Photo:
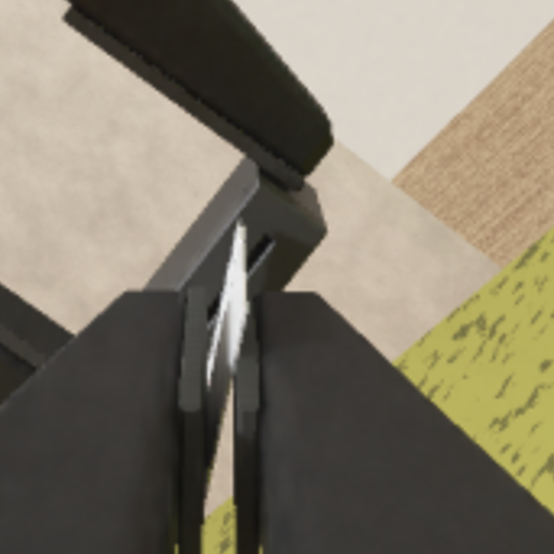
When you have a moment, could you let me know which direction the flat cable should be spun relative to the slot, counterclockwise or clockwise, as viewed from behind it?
Clockwise
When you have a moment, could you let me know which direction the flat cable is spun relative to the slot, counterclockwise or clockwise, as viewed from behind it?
Counterclockwise
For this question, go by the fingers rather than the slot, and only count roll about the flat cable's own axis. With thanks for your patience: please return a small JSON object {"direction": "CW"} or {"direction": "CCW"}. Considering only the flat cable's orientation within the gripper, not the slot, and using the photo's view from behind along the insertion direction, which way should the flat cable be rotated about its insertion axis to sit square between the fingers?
{"direction": "CCW"}
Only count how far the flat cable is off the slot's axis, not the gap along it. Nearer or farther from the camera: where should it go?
farther
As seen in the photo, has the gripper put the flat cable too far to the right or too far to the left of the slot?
It has put it too far to the right.
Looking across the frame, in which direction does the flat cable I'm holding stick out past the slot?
To the right.
